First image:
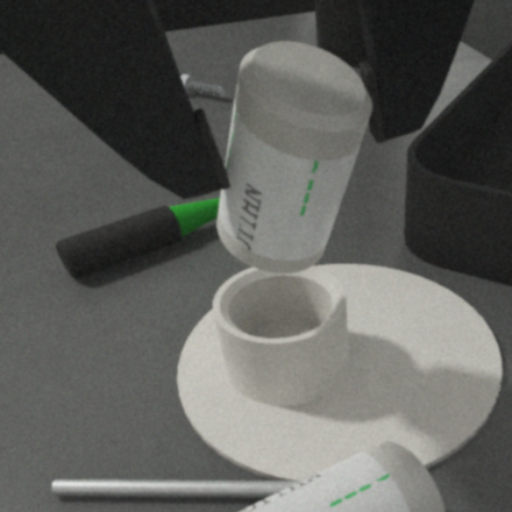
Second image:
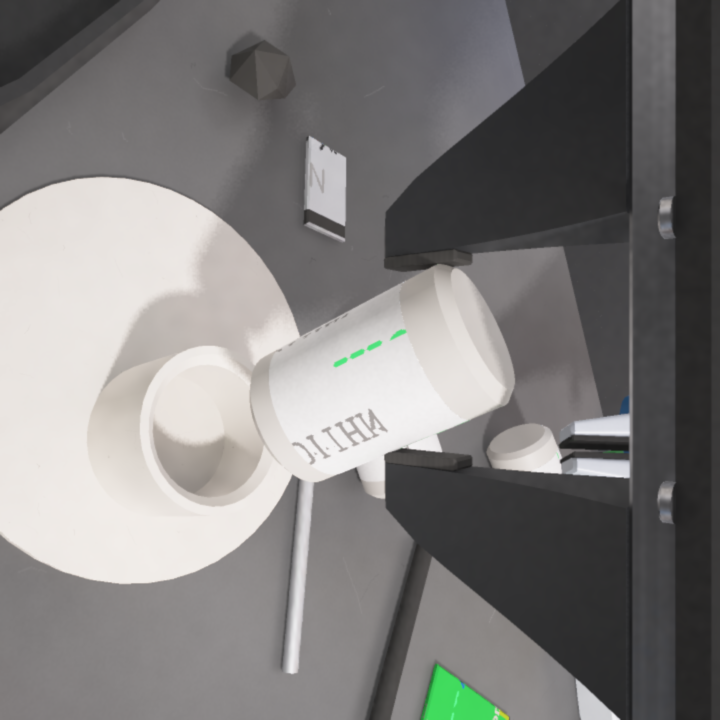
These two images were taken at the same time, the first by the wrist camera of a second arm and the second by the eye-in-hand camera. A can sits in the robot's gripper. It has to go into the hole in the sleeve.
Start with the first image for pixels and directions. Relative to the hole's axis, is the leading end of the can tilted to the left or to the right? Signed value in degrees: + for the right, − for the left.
-16
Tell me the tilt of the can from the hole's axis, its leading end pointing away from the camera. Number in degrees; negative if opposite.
14
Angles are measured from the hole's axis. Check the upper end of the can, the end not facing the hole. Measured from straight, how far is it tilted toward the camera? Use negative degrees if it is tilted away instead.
14°
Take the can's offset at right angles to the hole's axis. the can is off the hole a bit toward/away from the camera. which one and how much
toward, 2.2 mm
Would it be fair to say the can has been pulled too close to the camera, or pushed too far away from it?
pulled
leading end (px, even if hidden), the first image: (270, 238)
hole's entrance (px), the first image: (280, 299)
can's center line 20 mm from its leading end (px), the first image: (286, 173)
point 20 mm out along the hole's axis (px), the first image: (271, 235)
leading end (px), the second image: (288, 420)
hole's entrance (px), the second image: (218, 428)
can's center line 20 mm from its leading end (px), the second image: (372, 380)
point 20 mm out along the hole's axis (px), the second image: (278, 419)
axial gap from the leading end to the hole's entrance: 20.5 mm
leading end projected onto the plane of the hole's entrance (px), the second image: (226, 430)
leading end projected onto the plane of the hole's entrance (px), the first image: (279, 304)
